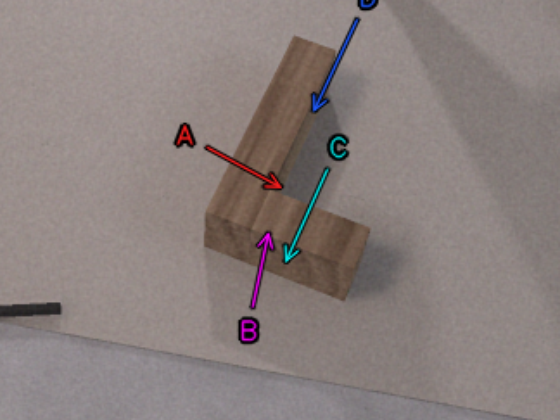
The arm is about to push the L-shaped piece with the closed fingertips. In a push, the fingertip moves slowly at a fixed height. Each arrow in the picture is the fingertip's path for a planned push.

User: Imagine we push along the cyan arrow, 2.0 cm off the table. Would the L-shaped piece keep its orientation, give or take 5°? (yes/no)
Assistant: no
